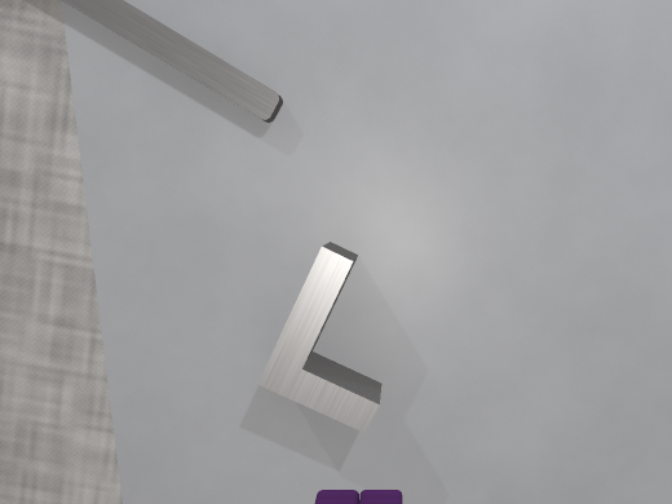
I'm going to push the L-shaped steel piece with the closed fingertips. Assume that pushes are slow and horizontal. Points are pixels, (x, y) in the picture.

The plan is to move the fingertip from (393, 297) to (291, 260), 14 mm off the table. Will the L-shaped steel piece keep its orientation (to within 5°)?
No
